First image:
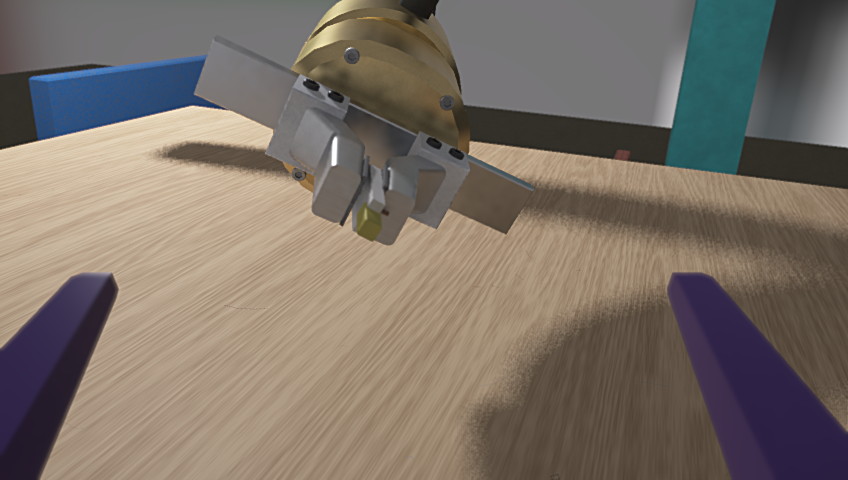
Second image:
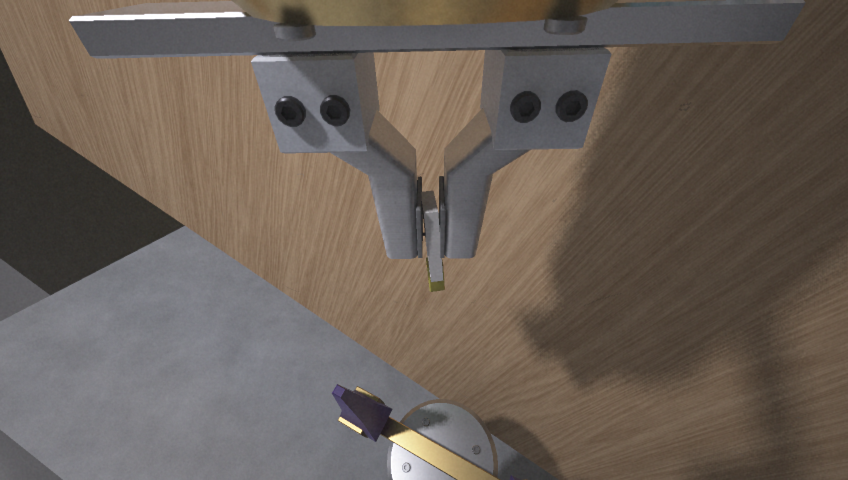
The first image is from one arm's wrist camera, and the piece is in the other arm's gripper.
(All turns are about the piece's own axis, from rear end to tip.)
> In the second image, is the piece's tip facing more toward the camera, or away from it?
away
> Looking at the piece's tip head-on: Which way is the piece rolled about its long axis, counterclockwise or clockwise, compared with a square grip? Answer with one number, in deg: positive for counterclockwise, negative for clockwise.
-5.8
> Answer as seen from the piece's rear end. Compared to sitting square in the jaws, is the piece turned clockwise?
no
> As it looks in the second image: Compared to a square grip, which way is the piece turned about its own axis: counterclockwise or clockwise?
counterclockwise
